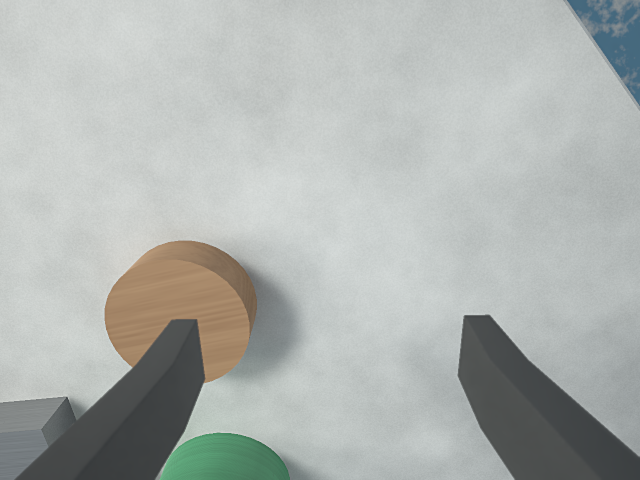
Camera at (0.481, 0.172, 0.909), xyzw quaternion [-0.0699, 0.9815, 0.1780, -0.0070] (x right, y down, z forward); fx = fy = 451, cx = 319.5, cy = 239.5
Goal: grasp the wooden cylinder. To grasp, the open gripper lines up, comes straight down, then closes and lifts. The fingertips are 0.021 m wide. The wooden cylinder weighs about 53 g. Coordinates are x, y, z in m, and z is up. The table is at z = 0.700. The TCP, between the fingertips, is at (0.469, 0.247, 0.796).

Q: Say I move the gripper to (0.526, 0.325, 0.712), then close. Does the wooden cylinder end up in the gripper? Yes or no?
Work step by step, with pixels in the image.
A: Open fingertips: (126, 368) and (270, 366)
Their height above the table: 0.012 m
Way in: clear.
The fingers overlap it by 0.012 m from their tips.
They meet a corner or a slope.
That's too steep for friction to hold.
Answer: No
